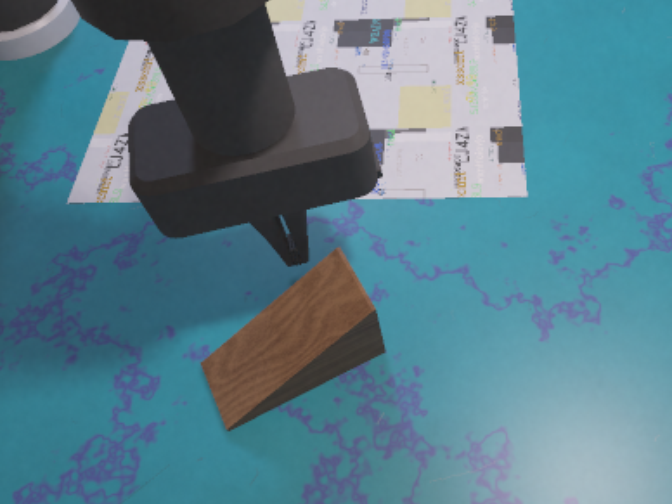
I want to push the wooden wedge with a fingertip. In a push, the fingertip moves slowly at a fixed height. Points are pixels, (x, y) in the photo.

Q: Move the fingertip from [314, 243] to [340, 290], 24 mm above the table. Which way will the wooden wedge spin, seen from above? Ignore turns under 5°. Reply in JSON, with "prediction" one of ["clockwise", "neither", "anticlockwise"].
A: {"prediction": "clockwise"}
